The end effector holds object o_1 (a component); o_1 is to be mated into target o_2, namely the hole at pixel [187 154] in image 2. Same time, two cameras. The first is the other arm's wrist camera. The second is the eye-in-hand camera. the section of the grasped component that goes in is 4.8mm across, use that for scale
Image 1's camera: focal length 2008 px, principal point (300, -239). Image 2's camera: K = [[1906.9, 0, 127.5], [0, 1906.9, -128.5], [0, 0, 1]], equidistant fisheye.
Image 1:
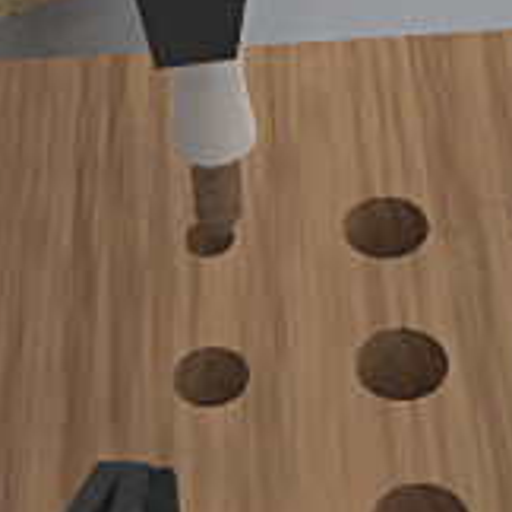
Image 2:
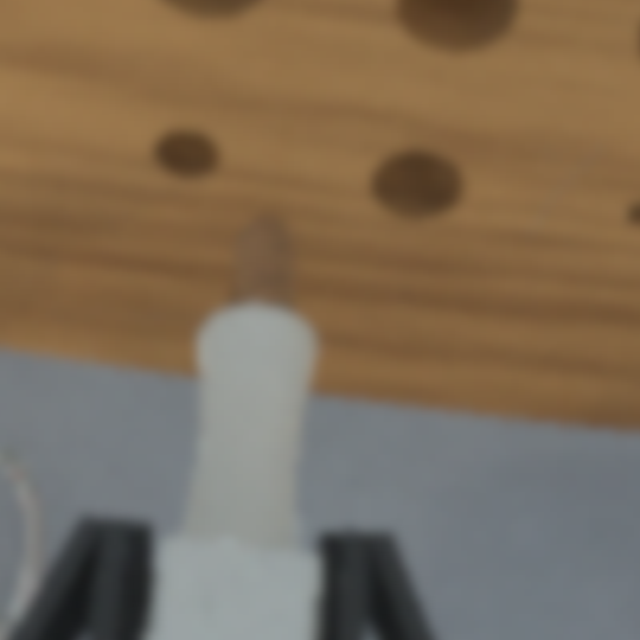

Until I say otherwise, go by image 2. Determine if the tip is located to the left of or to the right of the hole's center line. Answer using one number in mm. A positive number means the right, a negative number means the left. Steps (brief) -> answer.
Tip at (268, 225), hole at (187, 154)
Gap along the axis ≈ 8.3 mm
Pushed straight in, it lands at (277, 152)
Its miss has a component of 88.6 px to the right
Scale that way ≈ 12.67 px/mm
Offset = 88.6 / 12.67 = 7.0 mm
So: 7.0
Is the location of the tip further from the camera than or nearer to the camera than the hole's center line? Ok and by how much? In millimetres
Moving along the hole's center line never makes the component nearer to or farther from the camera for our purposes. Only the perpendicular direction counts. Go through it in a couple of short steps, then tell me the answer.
Image 2: tip at (268, 225), hole at (187, 154)
Image 1: tip at (220, 226), hole at (209, 238)
Let g be the gap along the axis, d the offset away from image 2's camera, and s the offset to the right in image 2
s ≈ 7.0 mm
In image 2 it looks 4.3 mm out along the axis: 0.68 g + 0.73 d - 0.02 s = 4.3
In image 1 it looks 1.2 mm across the axis (right is positive): -1.0 d - 0.06 s = 1.2
Solving: g = 8.3 mm, d = -1.6 mm
So: Nearer, 1.6 mm
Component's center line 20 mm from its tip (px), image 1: (207, 72)
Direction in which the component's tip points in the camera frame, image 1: [0.04, 0.84, 0.54]
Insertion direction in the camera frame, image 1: [0.04, 0.86, 0.52]
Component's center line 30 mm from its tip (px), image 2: (238, 549)
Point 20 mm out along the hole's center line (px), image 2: (154, 341)
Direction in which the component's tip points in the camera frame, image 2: [0.12, -0.56, 0.82]
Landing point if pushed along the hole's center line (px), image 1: (225, 287)
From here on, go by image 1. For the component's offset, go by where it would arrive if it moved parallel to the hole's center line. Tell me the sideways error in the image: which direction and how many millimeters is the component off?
Right, 1.2 mm
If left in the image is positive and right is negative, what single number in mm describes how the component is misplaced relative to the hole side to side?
-1.2 mm
